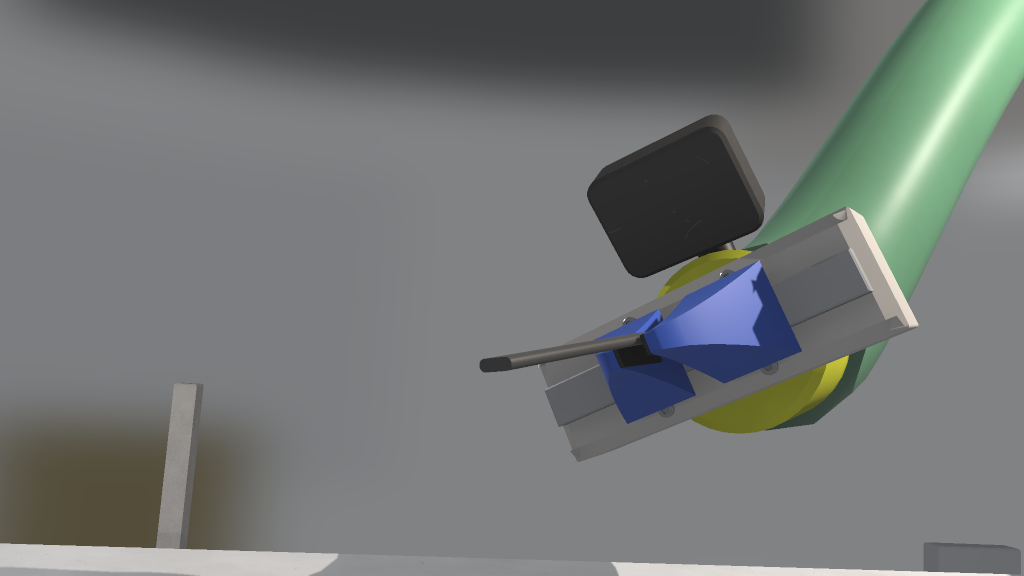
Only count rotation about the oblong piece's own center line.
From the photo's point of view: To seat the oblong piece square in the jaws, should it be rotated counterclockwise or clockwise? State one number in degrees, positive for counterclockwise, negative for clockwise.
18
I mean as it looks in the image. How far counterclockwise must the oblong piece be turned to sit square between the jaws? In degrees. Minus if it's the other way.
18
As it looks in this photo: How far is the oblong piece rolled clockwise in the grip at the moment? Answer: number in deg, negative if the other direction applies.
18
